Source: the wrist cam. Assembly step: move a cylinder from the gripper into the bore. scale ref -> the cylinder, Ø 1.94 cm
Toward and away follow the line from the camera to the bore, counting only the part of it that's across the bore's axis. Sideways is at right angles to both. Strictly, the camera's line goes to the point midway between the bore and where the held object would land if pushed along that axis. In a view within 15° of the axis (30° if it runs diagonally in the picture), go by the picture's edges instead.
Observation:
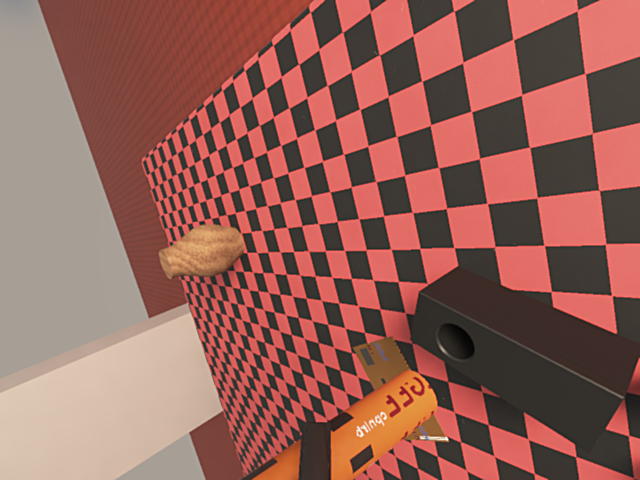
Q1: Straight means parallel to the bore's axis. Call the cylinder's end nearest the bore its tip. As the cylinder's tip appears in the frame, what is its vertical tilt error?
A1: Tip tilted down

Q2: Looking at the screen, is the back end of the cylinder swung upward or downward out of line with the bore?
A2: upward

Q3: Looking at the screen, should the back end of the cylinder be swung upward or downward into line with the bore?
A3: downward

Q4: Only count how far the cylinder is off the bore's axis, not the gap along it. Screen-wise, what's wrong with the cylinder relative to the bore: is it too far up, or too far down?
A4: It's too far down on the screen.

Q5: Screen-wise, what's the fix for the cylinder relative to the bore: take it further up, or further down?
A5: Take it further up on the screen.

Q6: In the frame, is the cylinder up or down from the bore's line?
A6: It's down from the line in the frame.

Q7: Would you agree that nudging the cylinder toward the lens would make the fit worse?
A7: Yes

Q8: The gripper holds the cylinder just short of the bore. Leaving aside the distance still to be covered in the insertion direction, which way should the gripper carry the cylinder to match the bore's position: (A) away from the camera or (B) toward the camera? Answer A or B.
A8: A

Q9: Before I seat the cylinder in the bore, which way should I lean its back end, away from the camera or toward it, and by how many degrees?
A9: Toward the camera, by 3 degrees.

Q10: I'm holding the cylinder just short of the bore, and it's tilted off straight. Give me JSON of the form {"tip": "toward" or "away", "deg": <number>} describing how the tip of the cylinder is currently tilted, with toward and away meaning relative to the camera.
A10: {"tip": "toward", "deg": 3}

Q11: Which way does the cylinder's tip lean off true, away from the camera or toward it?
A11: Toward
